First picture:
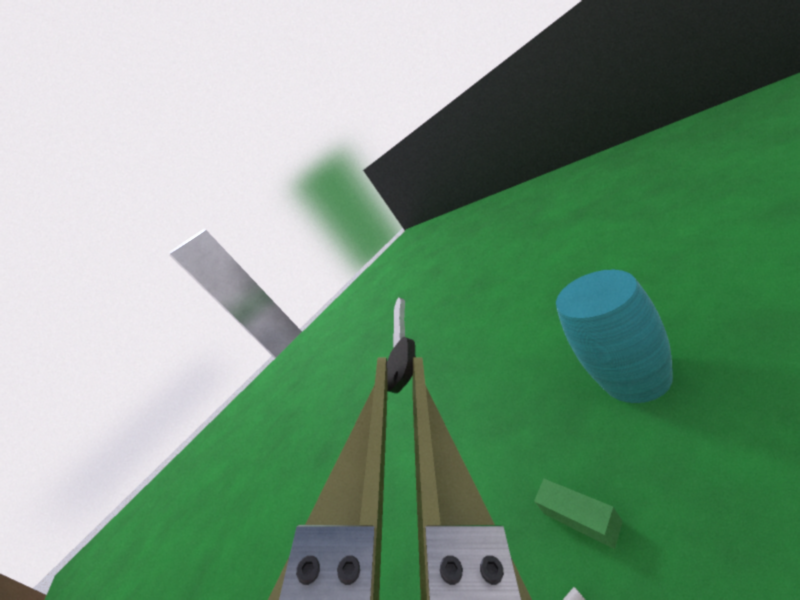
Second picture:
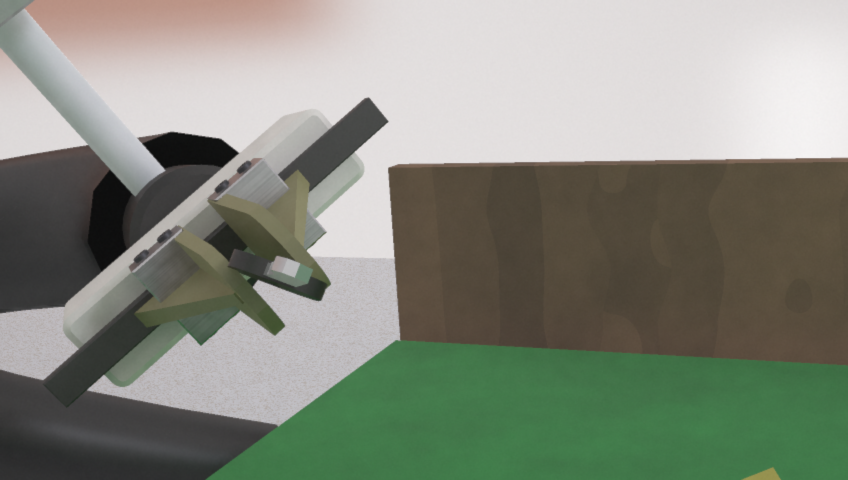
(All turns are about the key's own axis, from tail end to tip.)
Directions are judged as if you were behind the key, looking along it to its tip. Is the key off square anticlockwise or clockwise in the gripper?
clockwise
